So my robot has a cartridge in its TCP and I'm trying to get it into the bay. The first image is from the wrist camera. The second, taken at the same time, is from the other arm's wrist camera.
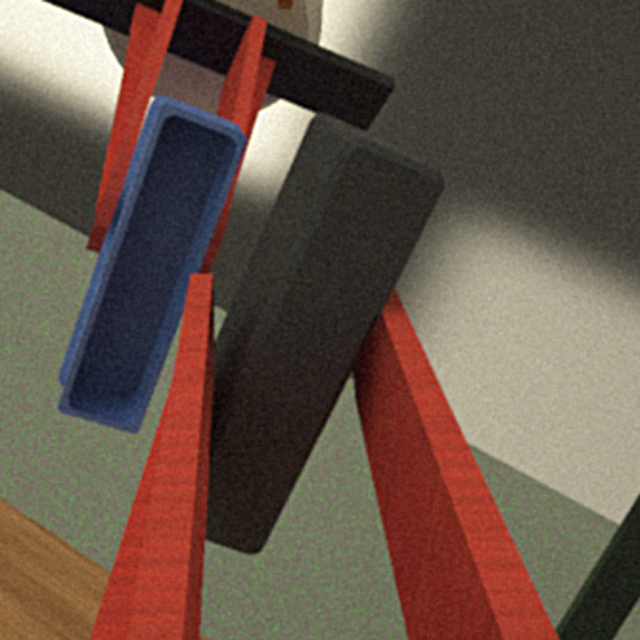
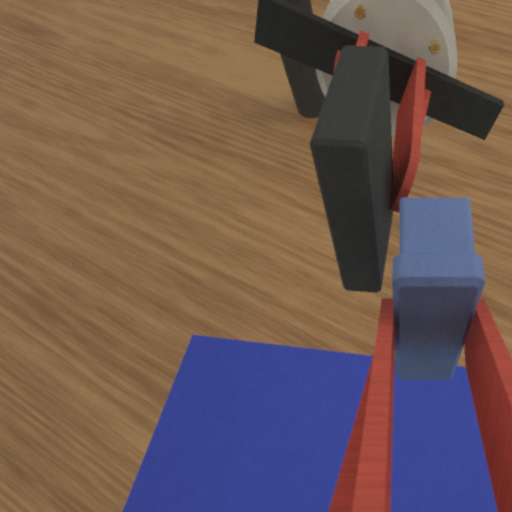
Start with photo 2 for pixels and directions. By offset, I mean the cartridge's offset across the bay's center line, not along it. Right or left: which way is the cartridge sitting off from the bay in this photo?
left

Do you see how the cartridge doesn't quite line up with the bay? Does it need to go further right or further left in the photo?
It needs to go further right.

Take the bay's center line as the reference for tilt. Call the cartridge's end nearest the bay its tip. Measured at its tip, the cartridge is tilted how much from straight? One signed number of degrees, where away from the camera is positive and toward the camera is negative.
-5.3°

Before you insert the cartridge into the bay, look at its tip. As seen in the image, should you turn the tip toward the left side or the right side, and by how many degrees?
The right side, 5.9 degrees

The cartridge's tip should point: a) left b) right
b

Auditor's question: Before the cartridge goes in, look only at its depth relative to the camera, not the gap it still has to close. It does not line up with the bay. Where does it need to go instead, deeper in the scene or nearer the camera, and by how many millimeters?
Deeper in the scene, 8.8 mm
